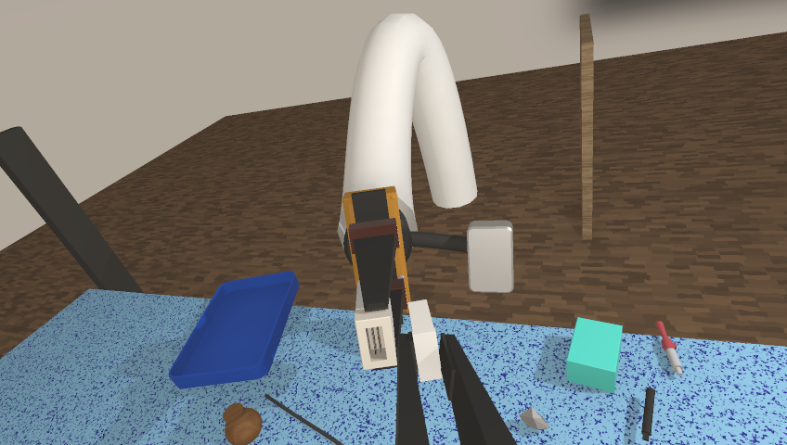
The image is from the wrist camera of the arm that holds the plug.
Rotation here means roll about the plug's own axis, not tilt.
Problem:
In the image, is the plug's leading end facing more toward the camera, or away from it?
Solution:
Away
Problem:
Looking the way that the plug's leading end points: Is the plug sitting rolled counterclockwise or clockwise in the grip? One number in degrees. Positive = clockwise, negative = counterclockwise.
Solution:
-12
